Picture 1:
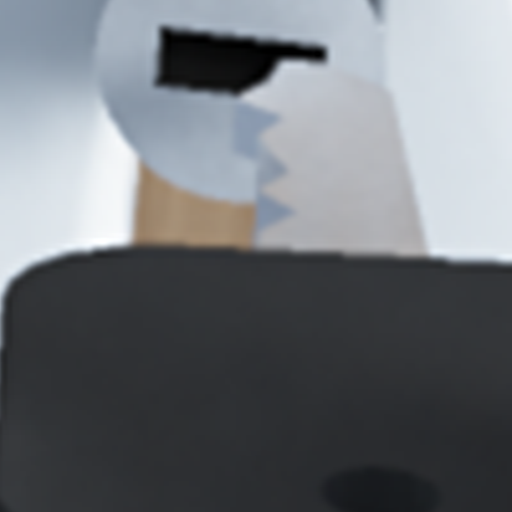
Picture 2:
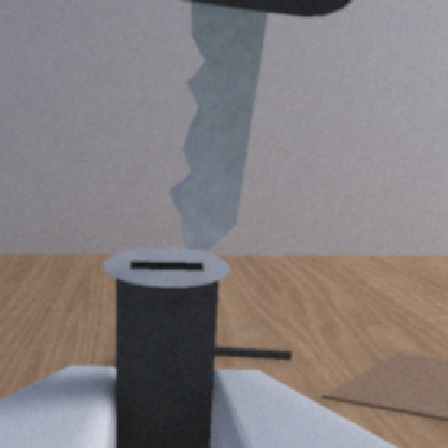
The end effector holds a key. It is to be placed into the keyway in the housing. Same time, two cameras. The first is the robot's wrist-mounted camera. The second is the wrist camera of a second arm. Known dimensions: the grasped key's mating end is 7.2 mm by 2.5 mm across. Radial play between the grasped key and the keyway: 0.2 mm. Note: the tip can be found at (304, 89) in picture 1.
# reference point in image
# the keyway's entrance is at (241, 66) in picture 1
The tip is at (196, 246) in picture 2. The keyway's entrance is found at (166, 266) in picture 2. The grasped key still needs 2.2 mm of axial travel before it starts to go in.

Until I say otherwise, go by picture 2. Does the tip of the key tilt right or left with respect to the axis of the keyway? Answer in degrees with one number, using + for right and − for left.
-5

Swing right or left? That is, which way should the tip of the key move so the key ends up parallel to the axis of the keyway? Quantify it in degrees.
Right, 5 degrees

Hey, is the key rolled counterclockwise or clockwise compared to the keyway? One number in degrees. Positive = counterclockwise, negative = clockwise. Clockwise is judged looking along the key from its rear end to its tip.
2

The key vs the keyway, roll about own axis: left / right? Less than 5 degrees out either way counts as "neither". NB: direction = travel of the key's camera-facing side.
neither

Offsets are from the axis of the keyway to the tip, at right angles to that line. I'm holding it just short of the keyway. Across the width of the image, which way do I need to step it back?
To the left.

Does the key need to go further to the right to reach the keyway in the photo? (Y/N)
N

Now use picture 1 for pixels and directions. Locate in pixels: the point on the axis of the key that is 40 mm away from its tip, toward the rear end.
(370, 493)

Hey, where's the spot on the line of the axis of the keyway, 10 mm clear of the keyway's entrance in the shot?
(228, 143)

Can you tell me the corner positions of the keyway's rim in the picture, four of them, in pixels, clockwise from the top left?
(159, 25), (328, 45), (321, 106), (154, 86)

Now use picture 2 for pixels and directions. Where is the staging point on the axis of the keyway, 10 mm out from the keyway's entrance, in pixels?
(169, 169)

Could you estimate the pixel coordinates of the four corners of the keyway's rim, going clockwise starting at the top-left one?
(130, 261), (202, 262), (204, 271), (129, 269)

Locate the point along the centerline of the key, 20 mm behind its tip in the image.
(223, 41)

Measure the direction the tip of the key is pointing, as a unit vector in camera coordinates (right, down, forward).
[-0.12, 0.90, 0.42]

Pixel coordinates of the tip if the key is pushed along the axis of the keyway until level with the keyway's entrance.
(195, 266)

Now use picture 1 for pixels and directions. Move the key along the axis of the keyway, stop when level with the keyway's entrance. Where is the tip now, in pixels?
(306, 72)
